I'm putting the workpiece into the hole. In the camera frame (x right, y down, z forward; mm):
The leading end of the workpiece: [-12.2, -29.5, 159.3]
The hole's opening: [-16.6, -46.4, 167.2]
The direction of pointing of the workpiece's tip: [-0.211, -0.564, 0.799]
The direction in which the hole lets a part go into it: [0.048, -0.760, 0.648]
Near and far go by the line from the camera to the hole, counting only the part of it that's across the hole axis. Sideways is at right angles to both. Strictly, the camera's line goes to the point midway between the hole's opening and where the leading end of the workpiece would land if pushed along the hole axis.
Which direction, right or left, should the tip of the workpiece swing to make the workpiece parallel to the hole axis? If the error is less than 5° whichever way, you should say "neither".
right

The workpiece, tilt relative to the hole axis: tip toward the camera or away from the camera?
away

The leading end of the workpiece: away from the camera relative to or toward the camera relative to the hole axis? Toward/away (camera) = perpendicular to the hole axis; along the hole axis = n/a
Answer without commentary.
away

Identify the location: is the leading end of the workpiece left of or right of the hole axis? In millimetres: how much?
right, 6.2 mm
